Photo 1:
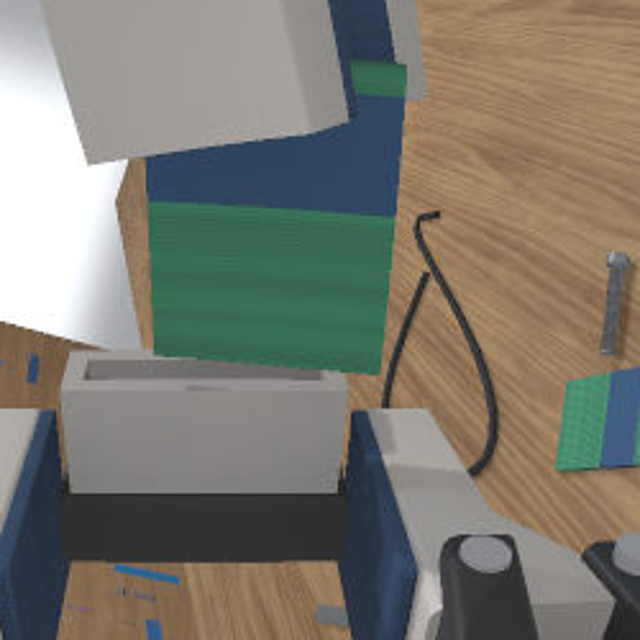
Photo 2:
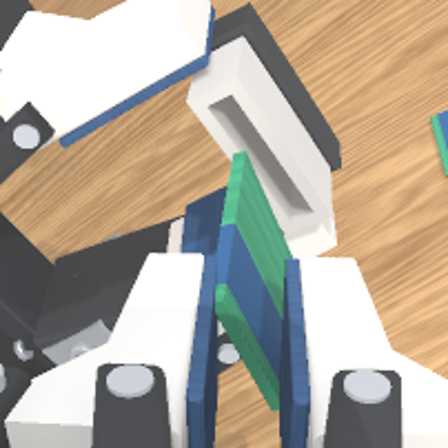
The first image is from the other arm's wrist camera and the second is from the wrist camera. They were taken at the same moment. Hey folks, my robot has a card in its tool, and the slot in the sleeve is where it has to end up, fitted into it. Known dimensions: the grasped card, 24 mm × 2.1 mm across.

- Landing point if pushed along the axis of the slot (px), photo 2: (266, 197)
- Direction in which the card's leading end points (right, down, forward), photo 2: [0.07, -0.73, 0.68]
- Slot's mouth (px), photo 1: (203, 369)
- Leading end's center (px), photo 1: (266, 361)
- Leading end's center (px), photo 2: (265, 208)
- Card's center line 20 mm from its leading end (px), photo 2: (256, 296)
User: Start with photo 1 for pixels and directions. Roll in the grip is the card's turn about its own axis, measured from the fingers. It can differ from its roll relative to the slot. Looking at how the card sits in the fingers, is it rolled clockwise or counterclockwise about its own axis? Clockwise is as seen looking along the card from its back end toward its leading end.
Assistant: Counterclockwise
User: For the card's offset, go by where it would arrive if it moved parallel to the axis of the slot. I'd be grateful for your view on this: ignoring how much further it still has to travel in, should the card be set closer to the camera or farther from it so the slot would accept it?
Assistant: farther
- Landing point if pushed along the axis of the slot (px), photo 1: (265, 384)
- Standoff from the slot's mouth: 2.9 mm
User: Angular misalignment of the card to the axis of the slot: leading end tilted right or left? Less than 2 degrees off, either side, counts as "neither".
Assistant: neither
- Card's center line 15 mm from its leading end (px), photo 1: (270, 228)
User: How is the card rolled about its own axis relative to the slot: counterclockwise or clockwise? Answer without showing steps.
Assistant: Clockwise
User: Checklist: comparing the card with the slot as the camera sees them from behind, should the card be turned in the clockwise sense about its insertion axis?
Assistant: No
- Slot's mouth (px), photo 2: (263, 161)
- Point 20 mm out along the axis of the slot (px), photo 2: (256, 245)
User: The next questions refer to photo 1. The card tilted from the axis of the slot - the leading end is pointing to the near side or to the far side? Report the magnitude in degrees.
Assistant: 1 degree to the far side
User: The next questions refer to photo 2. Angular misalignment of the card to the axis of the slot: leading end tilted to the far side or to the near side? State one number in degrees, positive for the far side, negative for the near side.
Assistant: 0
